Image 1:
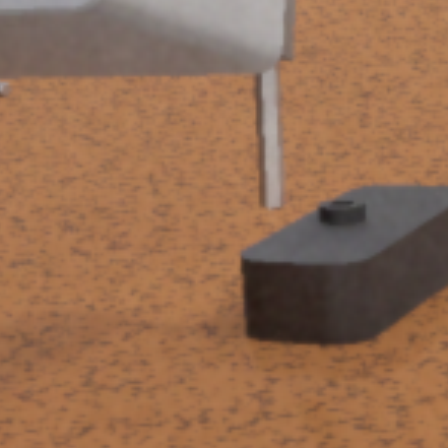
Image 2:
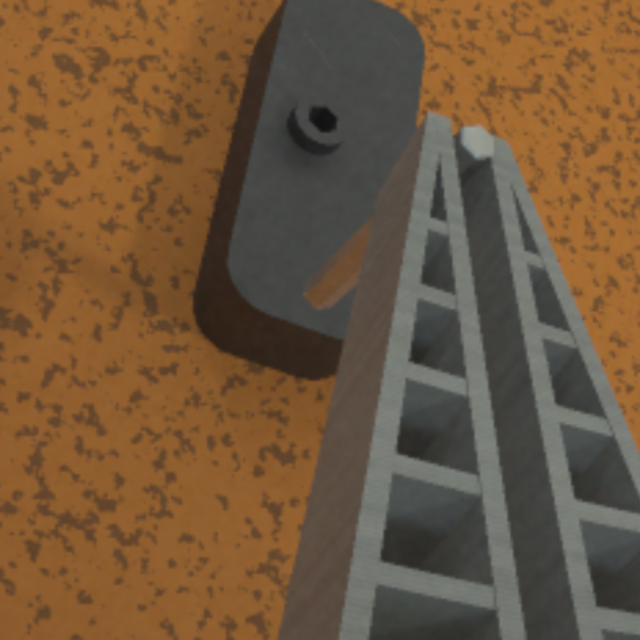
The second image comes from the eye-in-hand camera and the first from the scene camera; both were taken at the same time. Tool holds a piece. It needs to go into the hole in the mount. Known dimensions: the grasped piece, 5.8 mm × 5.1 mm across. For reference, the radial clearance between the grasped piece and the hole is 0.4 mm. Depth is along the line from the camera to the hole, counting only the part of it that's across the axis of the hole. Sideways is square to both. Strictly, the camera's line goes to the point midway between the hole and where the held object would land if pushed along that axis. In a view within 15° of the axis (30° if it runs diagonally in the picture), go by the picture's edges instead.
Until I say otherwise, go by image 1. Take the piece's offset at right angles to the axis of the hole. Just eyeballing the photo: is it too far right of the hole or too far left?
It's too far left.
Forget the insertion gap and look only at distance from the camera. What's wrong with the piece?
Too close to the camera.
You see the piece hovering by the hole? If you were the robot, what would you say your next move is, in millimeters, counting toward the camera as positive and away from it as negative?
-39.7 mm
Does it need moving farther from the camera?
Yes.
